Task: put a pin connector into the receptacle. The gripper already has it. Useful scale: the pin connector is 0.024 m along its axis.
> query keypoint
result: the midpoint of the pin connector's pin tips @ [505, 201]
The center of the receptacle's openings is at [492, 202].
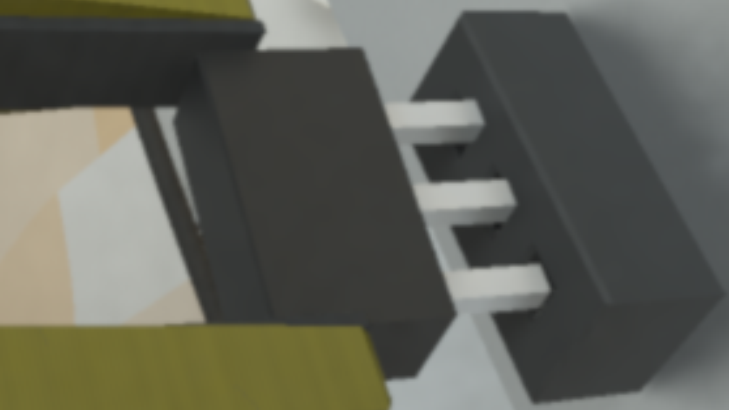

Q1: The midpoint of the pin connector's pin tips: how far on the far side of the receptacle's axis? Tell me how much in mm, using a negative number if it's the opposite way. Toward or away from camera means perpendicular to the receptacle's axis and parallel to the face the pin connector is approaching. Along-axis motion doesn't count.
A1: -3

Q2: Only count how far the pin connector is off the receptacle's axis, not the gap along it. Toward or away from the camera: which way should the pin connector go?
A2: Away from the camera

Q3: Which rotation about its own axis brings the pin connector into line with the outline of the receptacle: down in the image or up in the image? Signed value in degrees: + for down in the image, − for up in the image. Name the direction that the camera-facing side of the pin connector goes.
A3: -3

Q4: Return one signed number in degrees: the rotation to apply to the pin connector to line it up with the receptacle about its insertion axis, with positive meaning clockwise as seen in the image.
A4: -3

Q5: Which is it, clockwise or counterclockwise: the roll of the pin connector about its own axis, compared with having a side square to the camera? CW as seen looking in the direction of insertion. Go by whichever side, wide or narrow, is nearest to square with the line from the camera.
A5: Counterclockwise

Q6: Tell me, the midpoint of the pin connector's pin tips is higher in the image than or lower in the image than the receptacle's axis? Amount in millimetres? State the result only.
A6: 0 mm

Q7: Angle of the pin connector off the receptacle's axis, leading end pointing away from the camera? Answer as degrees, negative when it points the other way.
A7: -6

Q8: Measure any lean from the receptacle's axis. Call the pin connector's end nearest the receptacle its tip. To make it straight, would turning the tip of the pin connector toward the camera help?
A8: No

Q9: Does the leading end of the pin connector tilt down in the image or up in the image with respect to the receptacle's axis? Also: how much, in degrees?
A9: 0°
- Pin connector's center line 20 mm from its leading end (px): [271, 214]
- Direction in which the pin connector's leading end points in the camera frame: [0.94, -0.02, 0.35]
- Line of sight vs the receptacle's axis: 56°
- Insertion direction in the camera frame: [0.90, -0.01, 0.44]
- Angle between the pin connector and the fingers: 5°

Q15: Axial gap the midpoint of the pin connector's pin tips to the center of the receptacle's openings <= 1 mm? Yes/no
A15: Yes
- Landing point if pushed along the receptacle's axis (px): [513, 200]
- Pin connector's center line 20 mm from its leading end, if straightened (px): [283, 213]
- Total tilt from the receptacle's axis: 6°
